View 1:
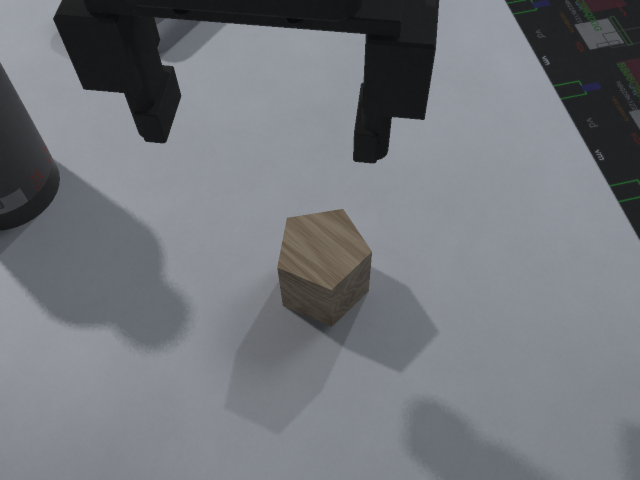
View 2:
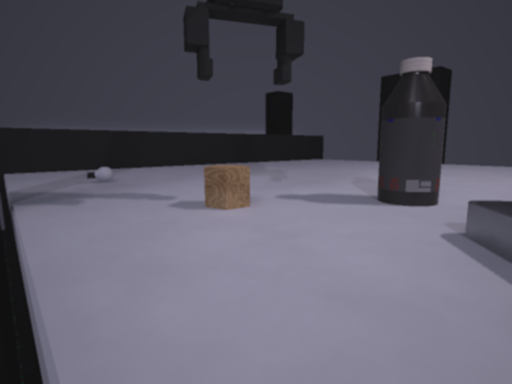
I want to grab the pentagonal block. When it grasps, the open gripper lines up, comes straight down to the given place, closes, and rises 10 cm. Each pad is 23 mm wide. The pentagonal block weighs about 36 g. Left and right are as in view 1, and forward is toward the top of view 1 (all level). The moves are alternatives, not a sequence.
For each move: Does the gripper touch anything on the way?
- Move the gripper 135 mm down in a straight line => Yes.
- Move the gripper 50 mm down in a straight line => No.
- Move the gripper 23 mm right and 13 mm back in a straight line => No.
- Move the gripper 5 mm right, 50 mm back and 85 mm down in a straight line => No.
